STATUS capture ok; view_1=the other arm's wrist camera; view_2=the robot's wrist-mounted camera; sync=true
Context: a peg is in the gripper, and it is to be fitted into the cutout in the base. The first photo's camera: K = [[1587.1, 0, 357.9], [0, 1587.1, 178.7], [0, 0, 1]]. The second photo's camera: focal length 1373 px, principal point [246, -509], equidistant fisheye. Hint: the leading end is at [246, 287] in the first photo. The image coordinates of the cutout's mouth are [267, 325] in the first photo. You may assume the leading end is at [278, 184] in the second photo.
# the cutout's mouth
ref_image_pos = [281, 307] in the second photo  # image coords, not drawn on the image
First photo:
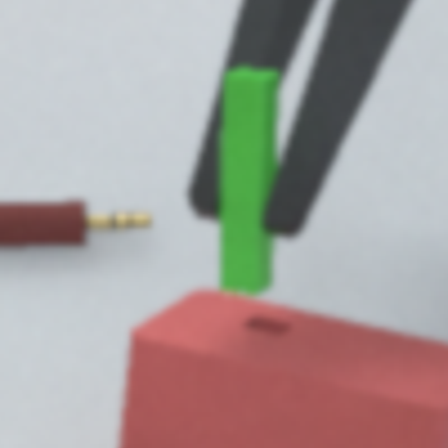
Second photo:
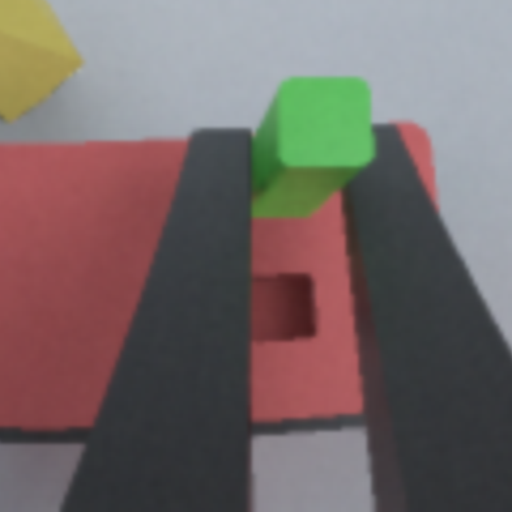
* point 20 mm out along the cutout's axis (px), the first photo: [282, 213]
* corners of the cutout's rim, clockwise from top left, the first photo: [239, 326], [255, 314], [295, 324], [281, 335]
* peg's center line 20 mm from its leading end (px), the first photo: [249, 167]
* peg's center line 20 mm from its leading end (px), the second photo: [302, 152]
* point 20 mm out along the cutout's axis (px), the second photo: [283, 298]
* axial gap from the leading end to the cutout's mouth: 9.8 mm
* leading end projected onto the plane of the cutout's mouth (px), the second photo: [277, 195]
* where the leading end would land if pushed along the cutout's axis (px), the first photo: [238, 344]

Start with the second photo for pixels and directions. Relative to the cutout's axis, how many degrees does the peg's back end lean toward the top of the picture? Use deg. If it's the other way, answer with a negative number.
0.5

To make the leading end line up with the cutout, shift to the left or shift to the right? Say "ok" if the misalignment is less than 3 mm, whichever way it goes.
ok

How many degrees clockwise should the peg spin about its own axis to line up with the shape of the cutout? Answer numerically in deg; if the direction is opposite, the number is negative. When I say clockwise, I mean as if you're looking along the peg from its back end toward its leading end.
-3.1

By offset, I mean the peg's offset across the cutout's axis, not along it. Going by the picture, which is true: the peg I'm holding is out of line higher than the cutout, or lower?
higher

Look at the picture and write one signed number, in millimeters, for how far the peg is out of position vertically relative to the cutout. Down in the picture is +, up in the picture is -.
-12.5 mm

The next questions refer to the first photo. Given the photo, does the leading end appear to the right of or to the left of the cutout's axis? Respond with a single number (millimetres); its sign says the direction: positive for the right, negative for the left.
-4.4

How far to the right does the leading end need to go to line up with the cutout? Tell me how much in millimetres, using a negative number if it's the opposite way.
4.4

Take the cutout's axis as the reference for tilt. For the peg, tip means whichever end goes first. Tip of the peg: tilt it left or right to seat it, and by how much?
Left by 5.4°

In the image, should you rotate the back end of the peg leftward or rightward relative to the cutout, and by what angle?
Rightward, 5.4°
